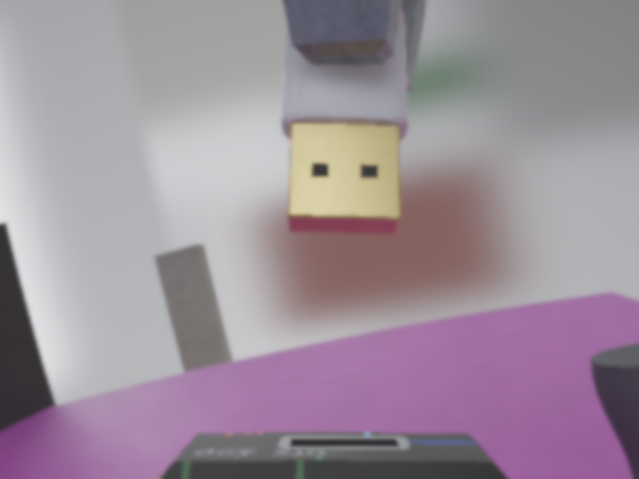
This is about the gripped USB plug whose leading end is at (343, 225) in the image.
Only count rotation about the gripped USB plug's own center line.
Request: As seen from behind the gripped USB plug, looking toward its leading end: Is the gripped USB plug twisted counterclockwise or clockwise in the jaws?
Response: Counterclockwise
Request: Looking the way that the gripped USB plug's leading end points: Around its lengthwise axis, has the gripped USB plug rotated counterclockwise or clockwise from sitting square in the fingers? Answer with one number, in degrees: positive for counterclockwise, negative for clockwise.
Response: 14
